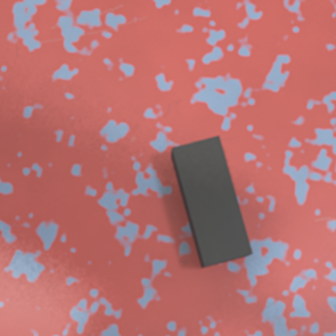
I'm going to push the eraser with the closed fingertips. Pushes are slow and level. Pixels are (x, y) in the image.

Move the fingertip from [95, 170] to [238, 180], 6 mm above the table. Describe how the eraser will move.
It slides, and turns clockwise by about 55° (seen from above).
